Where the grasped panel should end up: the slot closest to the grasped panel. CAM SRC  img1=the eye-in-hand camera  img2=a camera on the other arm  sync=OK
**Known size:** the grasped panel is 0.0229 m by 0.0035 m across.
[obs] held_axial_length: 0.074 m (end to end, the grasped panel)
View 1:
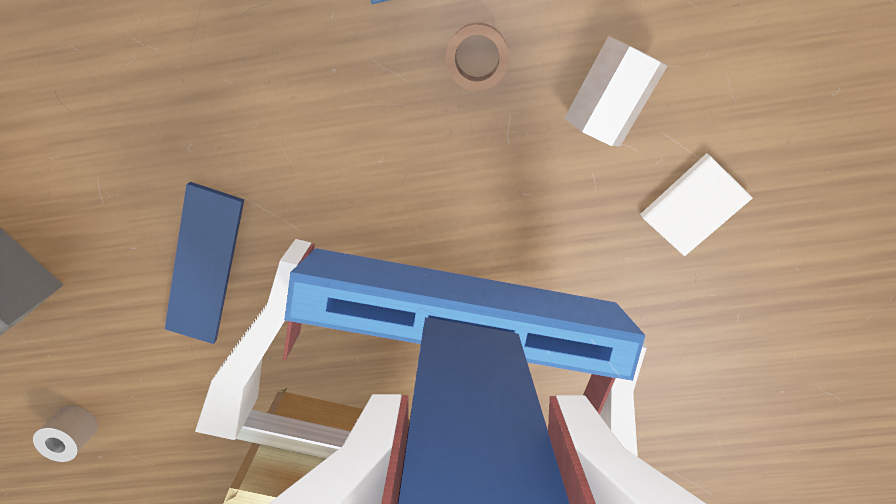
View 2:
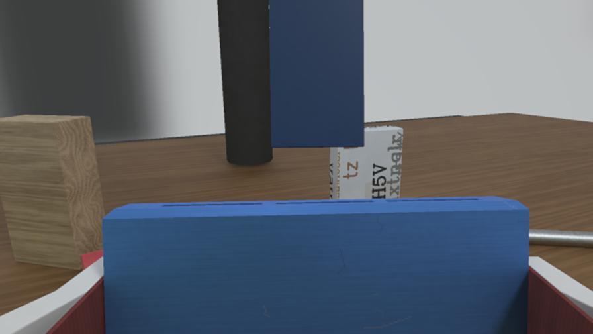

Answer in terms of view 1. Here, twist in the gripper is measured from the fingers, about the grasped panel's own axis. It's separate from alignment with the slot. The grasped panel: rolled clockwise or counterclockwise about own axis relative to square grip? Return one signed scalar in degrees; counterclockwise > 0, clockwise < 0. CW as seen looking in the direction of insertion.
-10
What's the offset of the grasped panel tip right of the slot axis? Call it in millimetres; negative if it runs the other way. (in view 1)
0.0
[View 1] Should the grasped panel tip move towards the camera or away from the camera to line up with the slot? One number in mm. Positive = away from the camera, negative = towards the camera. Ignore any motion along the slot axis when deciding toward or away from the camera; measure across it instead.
4.3
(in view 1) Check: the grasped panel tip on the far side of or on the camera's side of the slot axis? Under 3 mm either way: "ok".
Camera's side
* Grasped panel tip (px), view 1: (470, 331)
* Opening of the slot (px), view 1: (470, 329)
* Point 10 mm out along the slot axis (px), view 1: (471, 343)
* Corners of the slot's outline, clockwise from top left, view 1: (428, 315), (515, 330), (512, 344), (426, 329)
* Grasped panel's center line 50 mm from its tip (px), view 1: (479, 440)
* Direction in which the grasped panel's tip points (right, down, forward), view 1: [-0.01, -0.23, 0.97]
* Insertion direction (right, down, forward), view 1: [-0.01, -0.23, 0.97]
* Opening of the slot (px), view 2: (324, 202)
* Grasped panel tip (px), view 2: (317, 147)
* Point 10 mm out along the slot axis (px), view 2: (324, 160)
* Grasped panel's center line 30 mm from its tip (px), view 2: (316, 25)
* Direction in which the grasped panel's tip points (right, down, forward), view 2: [0.01, 1.00, 0.04]
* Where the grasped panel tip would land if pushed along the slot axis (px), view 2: (318, 200)
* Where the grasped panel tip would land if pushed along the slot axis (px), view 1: (469, 314)
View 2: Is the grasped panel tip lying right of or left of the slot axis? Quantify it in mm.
Left, 1.6 mm
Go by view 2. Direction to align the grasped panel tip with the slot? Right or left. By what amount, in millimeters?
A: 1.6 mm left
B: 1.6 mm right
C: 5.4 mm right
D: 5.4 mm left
B
